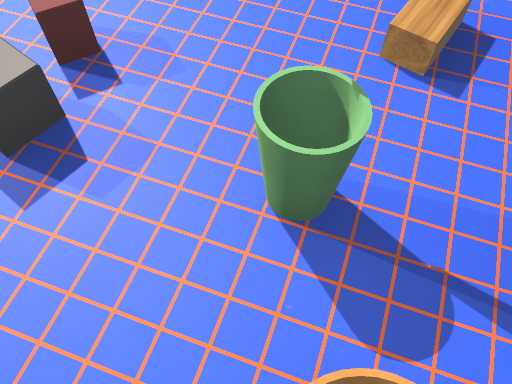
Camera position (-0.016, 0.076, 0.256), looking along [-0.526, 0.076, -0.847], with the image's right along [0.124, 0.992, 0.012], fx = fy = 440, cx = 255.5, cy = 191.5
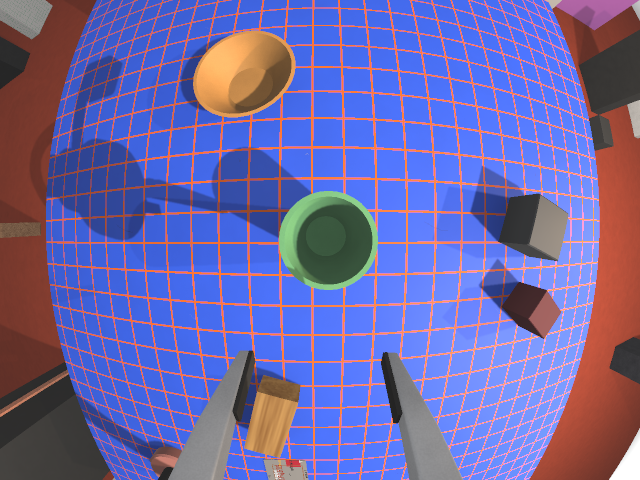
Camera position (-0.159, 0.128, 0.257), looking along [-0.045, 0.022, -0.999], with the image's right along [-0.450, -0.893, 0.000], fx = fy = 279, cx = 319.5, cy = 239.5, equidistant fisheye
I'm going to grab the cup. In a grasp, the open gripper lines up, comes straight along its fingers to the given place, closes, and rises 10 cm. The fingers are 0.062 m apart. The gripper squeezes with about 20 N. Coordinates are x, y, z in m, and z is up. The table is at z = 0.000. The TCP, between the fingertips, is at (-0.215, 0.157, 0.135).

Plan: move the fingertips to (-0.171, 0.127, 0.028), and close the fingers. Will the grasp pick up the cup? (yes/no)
yes

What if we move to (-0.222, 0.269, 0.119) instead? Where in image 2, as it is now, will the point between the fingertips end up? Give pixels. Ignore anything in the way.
(174, 409)

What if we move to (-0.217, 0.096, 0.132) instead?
(432, 303)
